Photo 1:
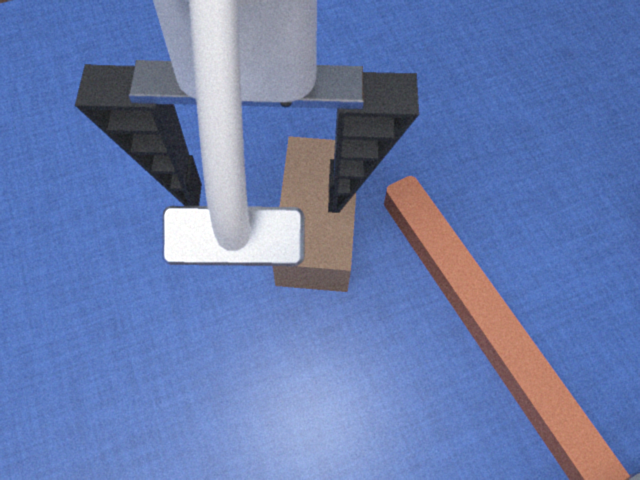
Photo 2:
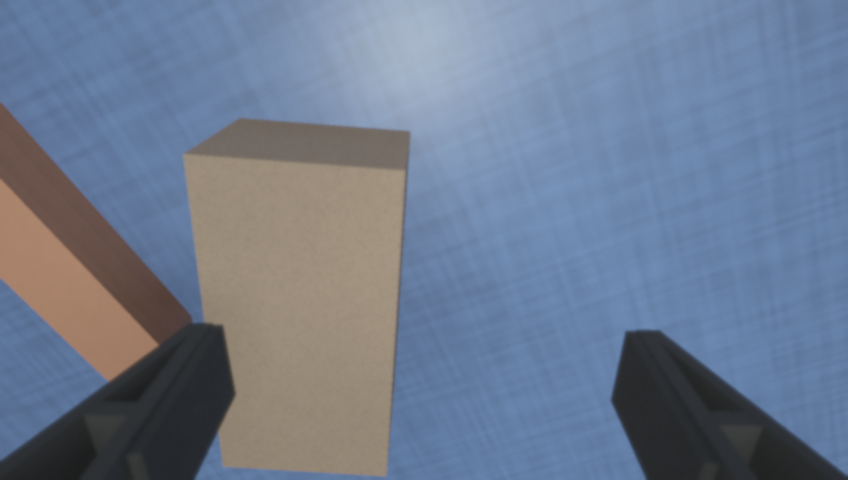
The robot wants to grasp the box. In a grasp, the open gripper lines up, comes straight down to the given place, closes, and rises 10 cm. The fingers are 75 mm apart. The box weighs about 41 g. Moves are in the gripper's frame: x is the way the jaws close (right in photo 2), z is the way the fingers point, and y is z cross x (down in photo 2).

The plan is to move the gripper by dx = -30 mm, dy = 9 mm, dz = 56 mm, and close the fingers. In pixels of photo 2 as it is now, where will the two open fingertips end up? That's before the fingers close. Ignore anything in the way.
(198, 263) and (448, 267)

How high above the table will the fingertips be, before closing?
9 mm

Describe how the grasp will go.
It's held firmly, and lifts cleanly.

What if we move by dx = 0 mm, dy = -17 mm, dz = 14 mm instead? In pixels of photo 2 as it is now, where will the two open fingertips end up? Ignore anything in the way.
(241, 247) and (607, 252)

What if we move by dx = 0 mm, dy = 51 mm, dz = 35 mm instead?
(296, 424) and (548, 428)
